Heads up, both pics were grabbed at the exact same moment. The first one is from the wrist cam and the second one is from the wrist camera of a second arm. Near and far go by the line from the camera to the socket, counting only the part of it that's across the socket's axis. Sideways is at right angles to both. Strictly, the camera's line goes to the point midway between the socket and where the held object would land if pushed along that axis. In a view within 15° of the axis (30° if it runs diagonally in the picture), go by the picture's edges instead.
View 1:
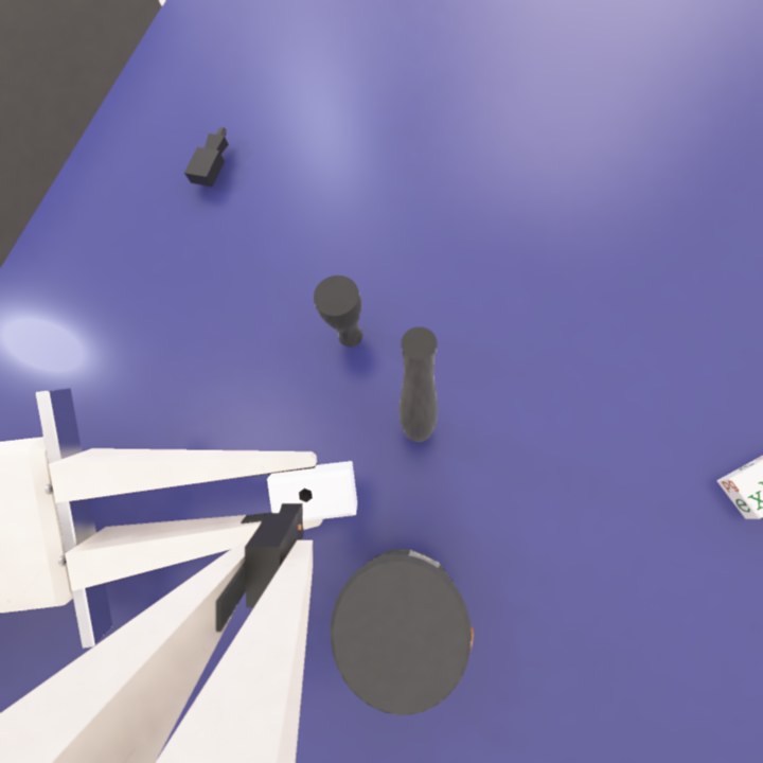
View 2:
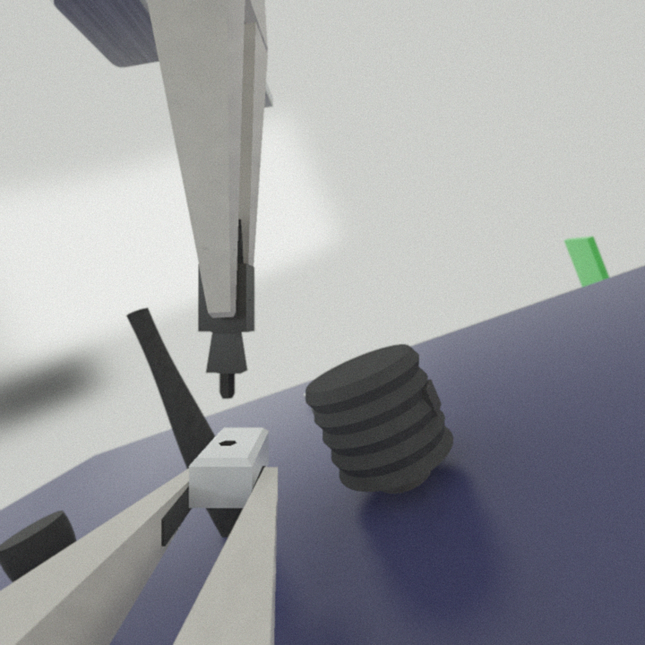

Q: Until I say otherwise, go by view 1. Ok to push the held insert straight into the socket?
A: No. Roll the held insert 6° counterclockwise, as seen from its rear end. Then slide it straight in.

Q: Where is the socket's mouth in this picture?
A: (305, 495)

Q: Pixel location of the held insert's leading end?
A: (297, 509)

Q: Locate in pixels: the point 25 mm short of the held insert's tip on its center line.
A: (283, 537)

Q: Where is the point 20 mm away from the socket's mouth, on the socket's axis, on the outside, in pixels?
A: (296, 512)

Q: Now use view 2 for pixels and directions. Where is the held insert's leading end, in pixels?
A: (227, 397)

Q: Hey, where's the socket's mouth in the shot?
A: (227, 443)

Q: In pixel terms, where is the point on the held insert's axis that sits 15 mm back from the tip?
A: (227, 358)

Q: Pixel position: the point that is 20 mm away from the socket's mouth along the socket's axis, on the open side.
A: (227, 390)

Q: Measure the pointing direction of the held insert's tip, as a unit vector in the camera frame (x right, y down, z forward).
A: [-0.01, 1.00, 0.02]

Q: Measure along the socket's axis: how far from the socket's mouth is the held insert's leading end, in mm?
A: 17.2 mm

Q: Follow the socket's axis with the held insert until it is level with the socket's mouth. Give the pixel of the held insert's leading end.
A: (227, 443)

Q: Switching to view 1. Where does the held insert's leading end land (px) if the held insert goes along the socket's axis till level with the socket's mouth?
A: (305, 494)

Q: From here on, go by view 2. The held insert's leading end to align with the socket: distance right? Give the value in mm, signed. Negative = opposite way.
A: 0.2
